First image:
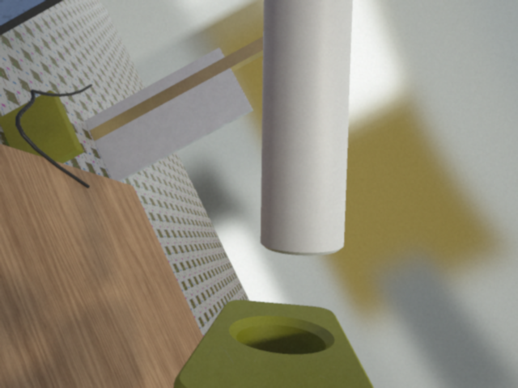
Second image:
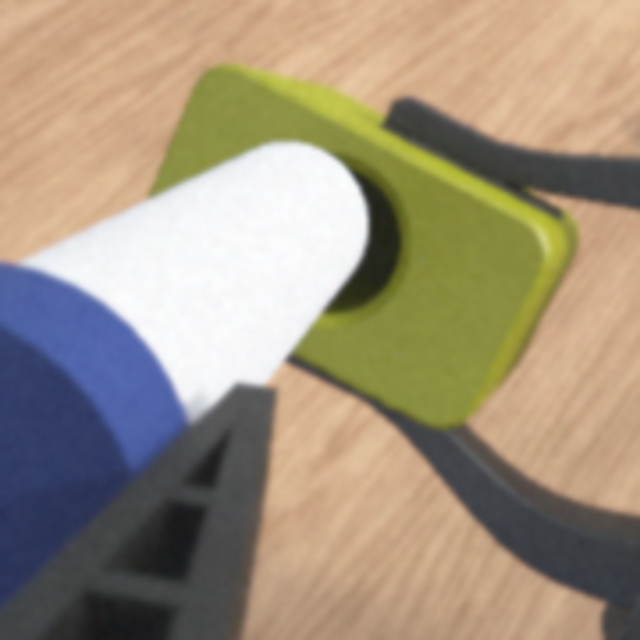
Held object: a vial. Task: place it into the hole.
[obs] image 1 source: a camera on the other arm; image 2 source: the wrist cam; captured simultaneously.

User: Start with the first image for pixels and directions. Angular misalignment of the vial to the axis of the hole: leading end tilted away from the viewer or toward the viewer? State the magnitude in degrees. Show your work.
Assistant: If it were straight, the vial would be seen about 85° from end-on
It's seen about 77° from end-on
Its back end leans 85 - 77 = 8° toward the viewer, so its leading end points away from the viewer
Answer: Away, 8°
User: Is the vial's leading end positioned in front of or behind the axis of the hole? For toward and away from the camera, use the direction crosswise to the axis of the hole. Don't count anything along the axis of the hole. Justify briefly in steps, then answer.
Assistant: The first image: leading end at (301, 246), hole at (281, 332)
The second image: leading end at (290, 222), hole at (327, 241)
Let g be the gap along the axis, d the offset away from the first image's camera, and s the offset to the right in the first image
s ≈ 3.5 mm
In the first image it looks 21.5 mm out along the axis: 0.95 g + 0.32 d - 0.01 s = 21.5
In the second image it looks 4.6 mm out along the axis: 0.26 g + 0.75 d - 0.61 s = 4.6
Solving: g = 22.2 mm, d = 1.3 mm
Answer: Behind
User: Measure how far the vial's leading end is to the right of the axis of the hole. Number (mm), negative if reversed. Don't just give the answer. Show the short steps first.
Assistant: Leading end at (301, 246), hole at (281, 332)
Gap along the axis ≈ 22.4 mm
Pushed straight in, it lands at (295, 332)
Its miss has a component of 13.6 px to the right
Scale that way ≈ 3.87 px/mm
Offset = 13.6 / 3.87 = 3.5 mm
Answer: +3.5
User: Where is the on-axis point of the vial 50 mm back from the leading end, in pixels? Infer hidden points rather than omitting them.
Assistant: (306, 49)
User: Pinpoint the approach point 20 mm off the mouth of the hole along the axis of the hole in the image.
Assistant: (287, 254)
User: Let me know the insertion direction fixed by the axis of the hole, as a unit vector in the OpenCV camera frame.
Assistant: [-0.08, 1.00, -0.04]
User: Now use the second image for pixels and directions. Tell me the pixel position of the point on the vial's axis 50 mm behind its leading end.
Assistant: (206, 290)
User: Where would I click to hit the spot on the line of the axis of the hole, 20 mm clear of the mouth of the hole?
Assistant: (291, 247)
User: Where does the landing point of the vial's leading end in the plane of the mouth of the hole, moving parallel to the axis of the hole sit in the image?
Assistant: (330, 217)
